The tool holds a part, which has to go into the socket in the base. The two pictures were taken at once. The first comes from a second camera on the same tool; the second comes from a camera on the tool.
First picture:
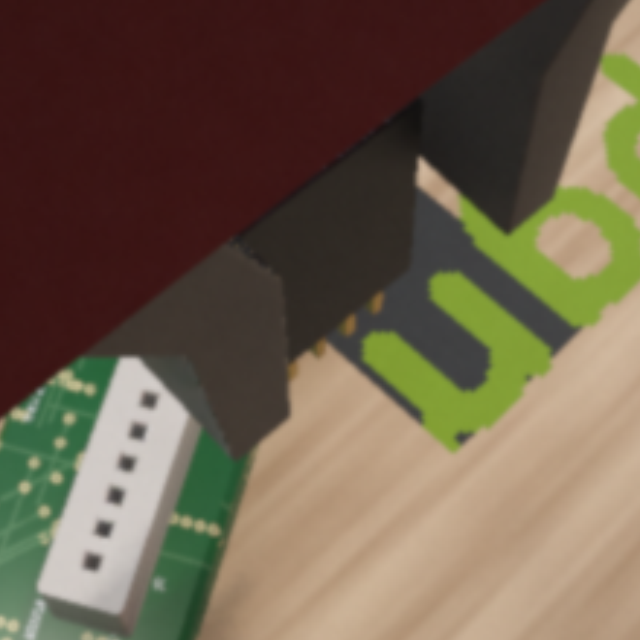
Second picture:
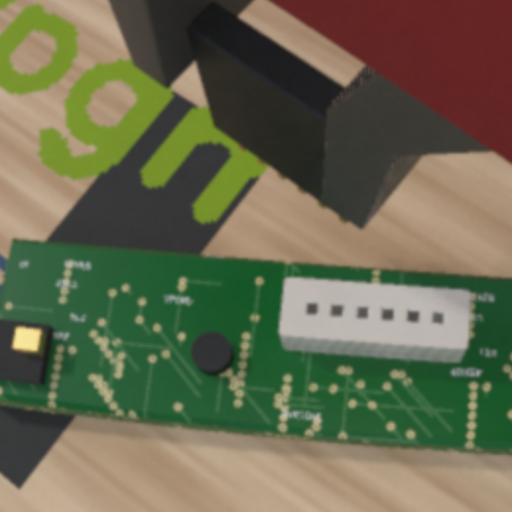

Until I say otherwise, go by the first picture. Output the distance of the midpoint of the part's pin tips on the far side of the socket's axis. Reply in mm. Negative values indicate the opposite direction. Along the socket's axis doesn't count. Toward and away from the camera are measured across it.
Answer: 5.1
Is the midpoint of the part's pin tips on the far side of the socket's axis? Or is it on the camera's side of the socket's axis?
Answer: far side
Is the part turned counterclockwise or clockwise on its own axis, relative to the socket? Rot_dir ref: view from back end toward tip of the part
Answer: clockwise
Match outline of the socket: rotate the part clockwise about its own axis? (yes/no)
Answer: no
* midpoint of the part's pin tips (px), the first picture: x=304, y=363
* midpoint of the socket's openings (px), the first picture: x=120, y=479
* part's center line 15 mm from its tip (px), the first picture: x=300, y=281
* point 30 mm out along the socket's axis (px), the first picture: x=75, y=330
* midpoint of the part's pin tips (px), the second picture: x=293, y=182
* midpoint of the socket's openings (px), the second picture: x=375, y=313
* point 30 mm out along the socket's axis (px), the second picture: x=381, y=236
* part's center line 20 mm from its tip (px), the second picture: x=284, y=116
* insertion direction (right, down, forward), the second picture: [0.07, 0.39, 0.92]
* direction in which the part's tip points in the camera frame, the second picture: [0.07, 0.37, 0.92]
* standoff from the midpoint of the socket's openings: 8.6 mm
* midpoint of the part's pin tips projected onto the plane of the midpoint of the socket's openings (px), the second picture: x=296, y=207
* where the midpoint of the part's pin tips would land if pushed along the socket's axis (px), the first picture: x=304, y=404
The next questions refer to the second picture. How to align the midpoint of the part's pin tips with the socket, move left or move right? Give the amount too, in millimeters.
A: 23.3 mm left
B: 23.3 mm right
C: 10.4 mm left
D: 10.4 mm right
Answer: D
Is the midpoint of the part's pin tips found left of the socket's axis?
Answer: yes
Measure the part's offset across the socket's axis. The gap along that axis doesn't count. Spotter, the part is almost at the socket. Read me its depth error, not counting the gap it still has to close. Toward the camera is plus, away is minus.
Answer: -16.4 mm
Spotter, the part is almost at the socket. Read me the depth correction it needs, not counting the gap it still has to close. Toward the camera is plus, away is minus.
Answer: +16.4 mm
